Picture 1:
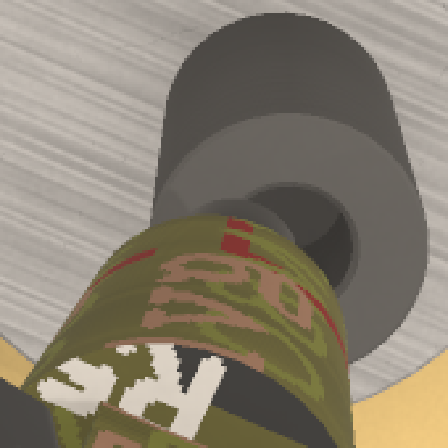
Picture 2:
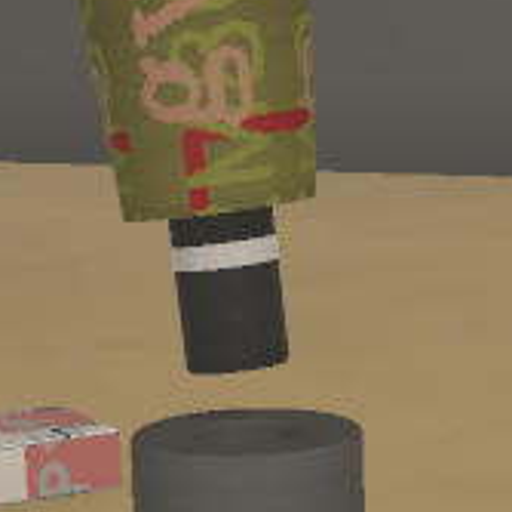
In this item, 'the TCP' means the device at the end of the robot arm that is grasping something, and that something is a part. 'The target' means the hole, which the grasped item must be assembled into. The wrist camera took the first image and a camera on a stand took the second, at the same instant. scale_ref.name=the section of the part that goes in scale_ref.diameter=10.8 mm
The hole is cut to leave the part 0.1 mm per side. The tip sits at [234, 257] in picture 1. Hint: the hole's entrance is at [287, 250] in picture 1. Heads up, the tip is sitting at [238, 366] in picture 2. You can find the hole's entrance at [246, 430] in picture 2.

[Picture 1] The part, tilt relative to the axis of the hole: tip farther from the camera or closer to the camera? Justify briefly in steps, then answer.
If it were straight, the part would be seen about 19° from end-on
It's seen about 23° from end-on
Its rear end leans 23 - 19 = 4° farther from the camera, so its tip points closer to the camera
Final answer: Closer

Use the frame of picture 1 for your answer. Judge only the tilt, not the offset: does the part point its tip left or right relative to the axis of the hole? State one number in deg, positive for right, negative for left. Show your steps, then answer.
Tip at [234, 257]
30 mm back along its center line: [190, 422]
If it were straight, that would be at [233, 402]
The difference has a component of 44.0 px left
At about 14.71 px/mm, that's 44.0 / 14.71 = 3.0 mm
Its rear end leans asin(3.0 / 30) = 6° that way, so its tip points right
Final answer: +6

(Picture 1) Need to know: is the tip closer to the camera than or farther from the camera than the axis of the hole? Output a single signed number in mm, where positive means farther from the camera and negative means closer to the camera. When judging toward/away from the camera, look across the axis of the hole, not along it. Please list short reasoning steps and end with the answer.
Picture 1: tip at [234, 257], hole at [287, 250]
Picture 2: tip at [238, 366], hole at [246, 430]
Let g be the gap along the axis, d the offset away from picture 1's camera, and s the offset to the right in picture 1
s ≈ -4.5 mm
In picture 1 it looks 0.3 mm out along the axis: 0.32 g + 0.95 d + 0.04 s = 0.3
In picture 2 it looks 6.6 mm out along the axis: 0.98 g - 0.09 d - 0.19 s = 6.6
Solving: g = 5.7 mm, d = -1.4 mm
Final answer: -1.4
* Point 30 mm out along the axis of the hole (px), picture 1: [298, 387]
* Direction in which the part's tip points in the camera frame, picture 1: [0.16, -0.34, 0.93]
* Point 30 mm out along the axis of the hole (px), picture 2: [237, 131]
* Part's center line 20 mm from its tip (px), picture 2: [215, 170]
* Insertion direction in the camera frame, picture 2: [0.05, 0.95, 0.29]
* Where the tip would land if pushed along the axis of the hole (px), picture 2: [239, 421]
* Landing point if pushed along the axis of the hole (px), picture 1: [234, 235]

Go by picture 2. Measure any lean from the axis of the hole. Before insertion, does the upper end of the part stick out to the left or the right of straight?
left
